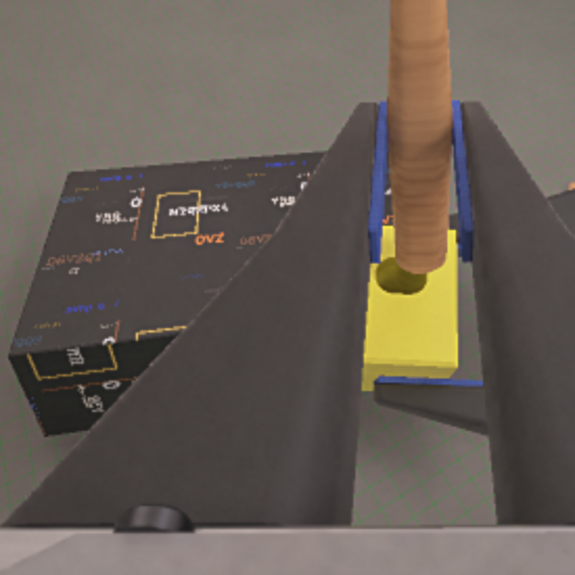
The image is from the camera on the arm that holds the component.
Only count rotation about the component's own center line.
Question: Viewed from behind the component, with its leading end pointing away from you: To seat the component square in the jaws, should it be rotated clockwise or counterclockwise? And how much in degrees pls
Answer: Clockwise, 3 deg
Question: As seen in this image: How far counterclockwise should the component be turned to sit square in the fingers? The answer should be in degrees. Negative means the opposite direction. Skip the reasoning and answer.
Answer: -3
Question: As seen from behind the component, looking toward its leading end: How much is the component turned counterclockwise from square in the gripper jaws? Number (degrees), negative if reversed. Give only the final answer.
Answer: +3
